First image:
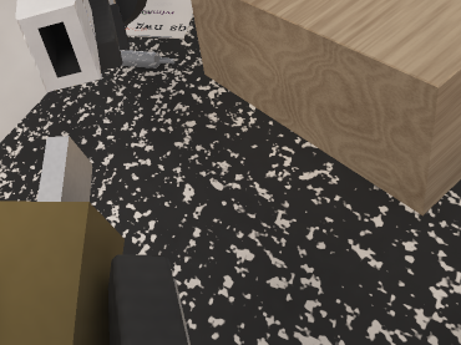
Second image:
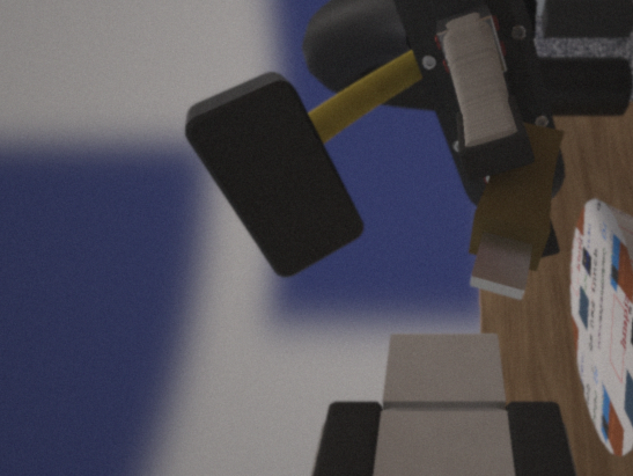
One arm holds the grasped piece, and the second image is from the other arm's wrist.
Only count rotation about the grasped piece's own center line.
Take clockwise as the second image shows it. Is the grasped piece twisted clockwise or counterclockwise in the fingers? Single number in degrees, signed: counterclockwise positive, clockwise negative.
-25
